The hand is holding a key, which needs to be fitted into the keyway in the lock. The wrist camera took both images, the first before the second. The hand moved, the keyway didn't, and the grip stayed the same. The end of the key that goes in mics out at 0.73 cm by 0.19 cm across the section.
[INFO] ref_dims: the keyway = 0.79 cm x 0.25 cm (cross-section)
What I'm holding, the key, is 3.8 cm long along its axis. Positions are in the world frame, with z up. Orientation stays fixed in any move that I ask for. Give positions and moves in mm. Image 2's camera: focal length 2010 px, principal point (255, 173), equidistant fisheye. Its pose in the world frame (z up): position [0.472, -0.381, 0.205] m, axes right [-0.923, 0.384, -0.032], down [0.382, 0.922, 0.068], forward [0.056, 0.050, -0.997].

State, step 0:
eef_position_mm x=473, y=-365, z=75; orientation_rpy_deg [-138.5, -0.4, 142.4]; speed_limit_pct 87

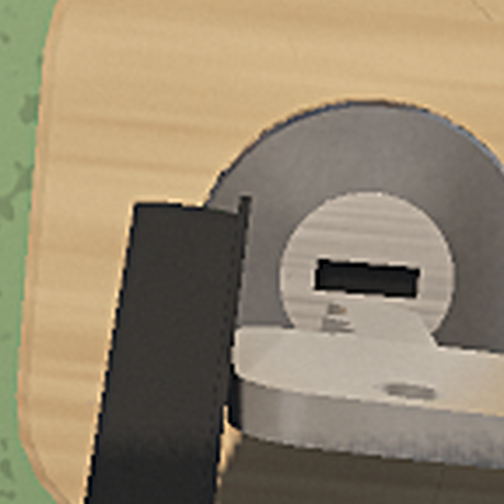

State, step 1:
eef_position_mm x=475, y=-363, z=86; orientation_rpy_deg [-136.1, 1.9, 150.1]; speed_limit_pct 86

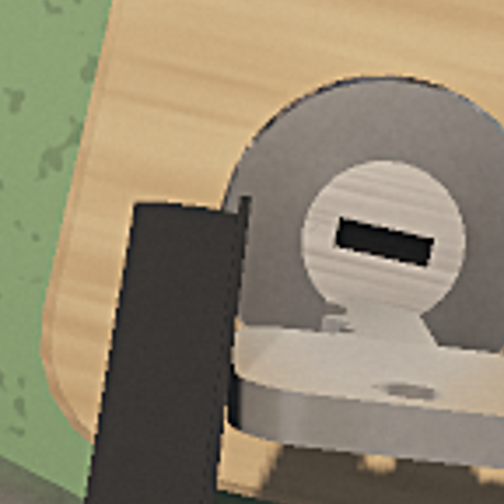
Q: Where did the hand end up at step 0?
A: x=473, y=-365, z=75
